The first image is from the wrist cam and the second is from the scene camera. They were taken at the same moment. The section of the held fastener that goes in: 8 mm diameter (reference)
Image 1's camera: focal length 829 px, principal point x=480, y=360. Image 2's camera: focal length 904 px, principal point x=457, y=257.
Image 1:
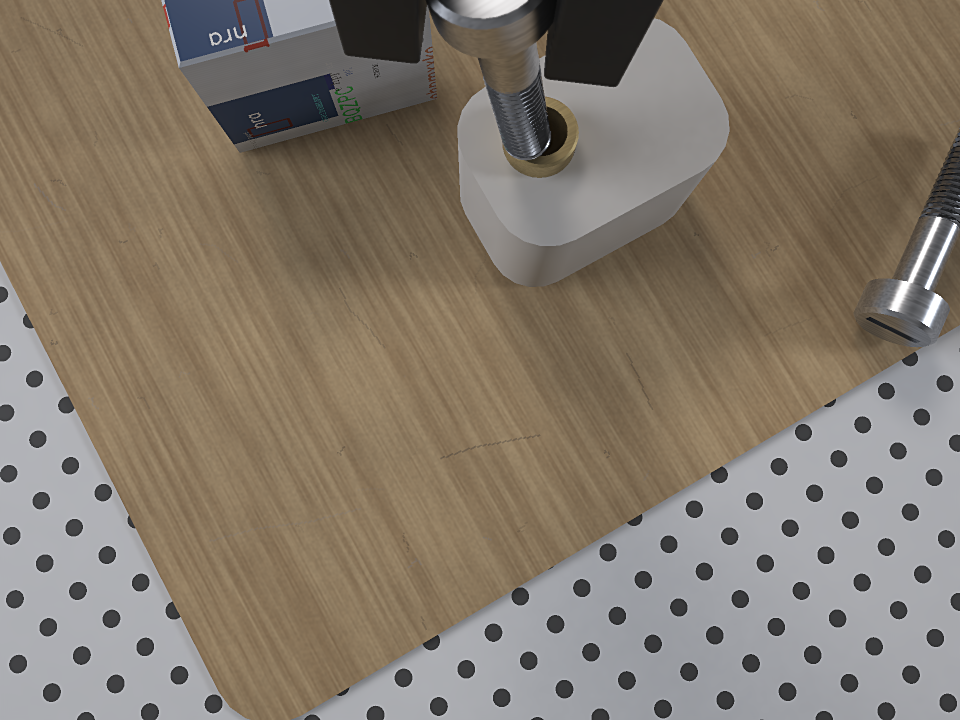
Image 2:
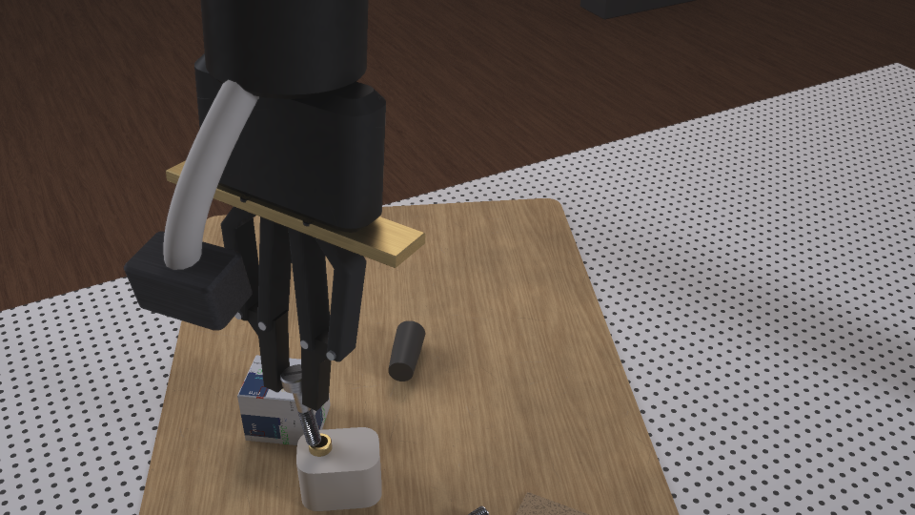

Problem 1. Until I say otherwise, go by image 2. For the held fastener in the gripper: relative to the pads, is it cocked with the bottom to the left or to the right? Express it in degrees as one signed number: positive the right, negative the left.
11
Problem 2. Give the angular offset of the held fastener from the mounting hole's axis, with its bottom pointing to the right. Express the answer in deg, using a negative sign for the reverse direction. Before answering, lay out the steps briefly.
Bottom at x=314, y=441
30 mm back along its center line: x=301, y=396
If it were straight, that would be at x=308, y=399
The difference has a component of 7.0 px to the left
At about 2.01 px/mm, that's 7.0 / 2.01 = 3.5 mm
Its top leans asin(3.5 / 30) = 7° that way, so its bottom points to the right
So: 7
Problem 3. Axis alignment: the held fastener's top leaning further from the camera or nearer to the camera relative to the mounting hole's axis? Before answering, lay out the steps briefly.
If it were straight, the held fastener would be seen about 44° from end-on
It's seen about 50° from end-on
Its top leans 50 - 44 = 6° further from the camera, so its bottom points nearer to the camera
So: further
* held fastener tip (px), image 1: x=526, y=138
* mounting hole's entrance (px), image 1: x=541, y=130
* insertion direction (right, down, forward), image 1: [-0.01, 0.14, 0.99]
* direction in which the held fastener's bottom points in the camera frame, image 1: [0.15, 0.16, 0.98]
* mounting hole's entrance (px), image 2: x=319, y=441
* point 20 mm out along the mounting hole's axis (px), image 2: x=316, y=414
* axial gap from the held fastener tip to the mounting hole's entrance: 0.7 mm
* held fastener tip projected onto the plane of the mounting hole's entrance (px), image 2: x=314, y=442
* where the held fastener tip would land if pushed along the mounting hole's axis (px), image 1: x=526, y=139
